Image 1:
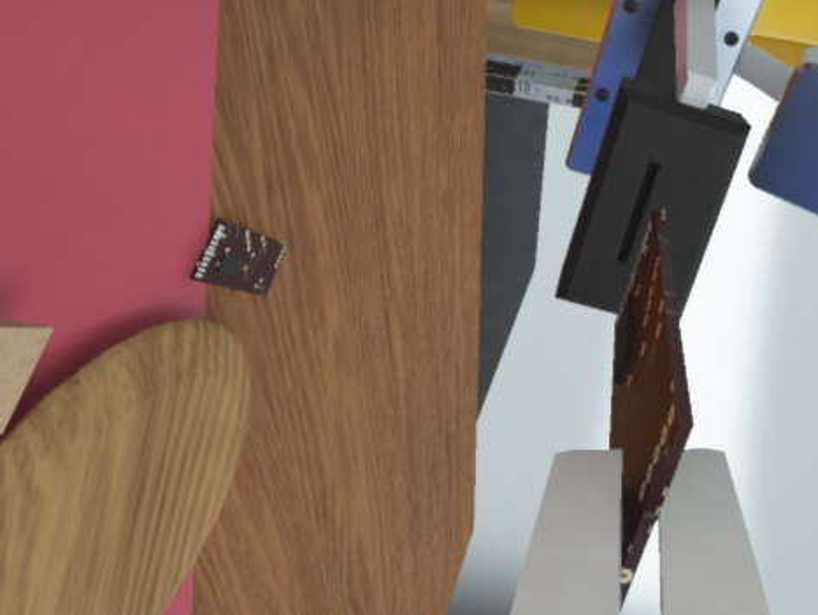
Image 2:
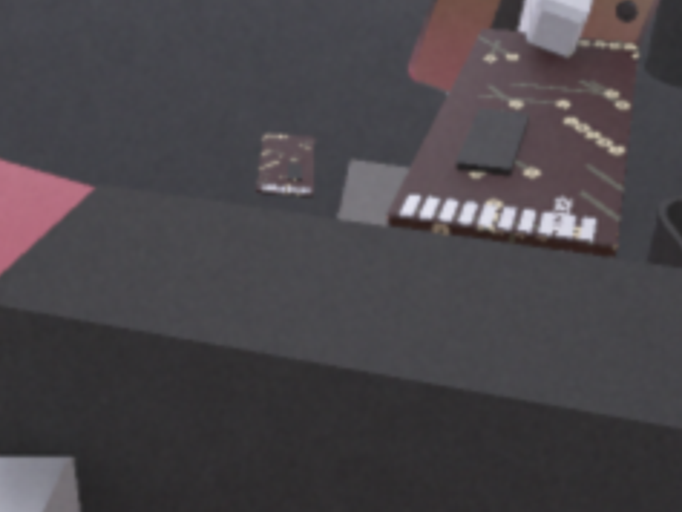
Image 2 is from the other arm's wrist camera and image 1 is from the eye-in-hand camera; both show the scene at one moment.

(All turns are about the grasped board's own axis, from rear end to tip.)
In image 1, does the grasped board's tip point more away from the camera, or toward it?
away
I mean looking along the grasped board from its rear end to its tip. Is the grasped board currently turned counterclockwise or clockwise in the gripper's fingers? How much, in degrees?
clockwise, 18°
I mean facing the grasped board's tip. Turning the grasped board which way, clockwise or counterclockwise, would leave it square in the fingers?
clockwise
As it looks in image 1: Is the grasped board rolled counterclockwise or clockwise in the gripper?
clockwise
